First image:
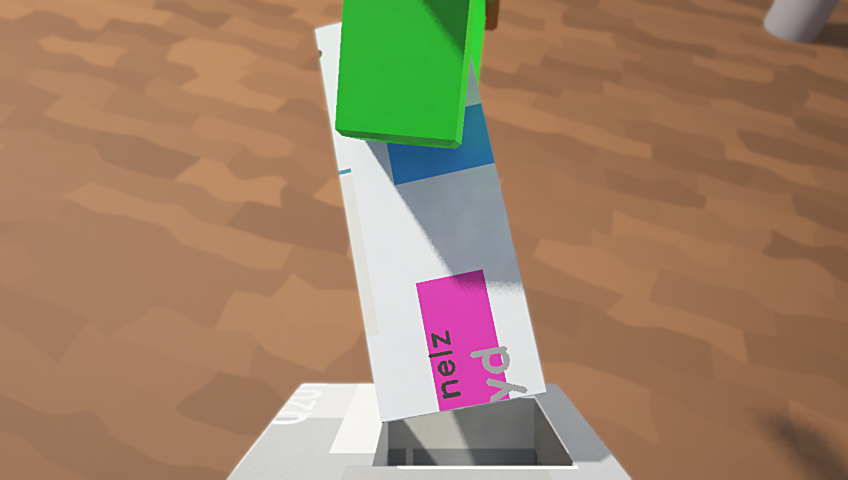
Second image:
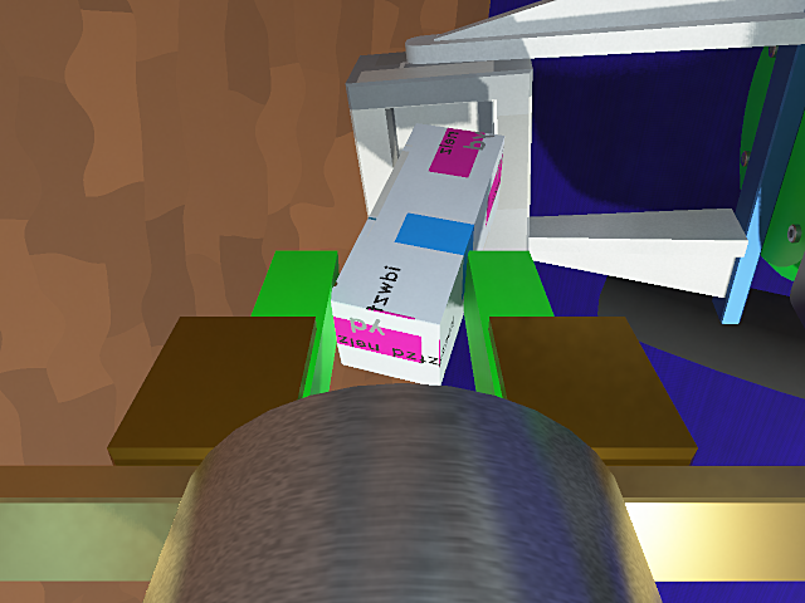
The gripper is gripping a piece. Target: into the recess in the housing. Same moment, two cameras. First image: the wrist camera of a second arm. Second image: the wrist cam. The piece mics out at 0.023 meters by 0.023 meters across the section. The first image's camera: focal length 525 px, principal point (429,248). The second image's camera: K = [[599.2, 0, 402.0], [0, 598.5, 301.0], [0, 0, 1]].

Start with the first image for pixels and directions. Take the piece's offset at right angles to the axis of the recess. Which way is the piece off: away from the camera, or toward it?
toward

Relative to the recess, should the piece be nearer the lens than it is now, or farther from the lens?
Farther

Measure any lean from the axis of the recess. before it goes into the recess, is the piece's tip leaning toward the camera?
yes

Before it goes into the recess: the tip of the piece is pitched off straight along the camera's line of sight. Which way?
Toward the lens

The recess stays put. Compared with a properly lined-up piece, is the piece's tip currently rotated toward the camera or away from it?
The tip is rotated 13° toward the camera.

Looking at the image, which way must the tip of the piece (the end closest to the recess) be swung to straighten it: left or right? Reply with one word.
left

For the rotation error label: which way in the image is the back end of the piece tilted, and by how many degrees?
Left, 12°

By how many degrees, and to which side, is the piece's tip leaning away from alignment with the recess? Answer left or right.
12 degrees, right
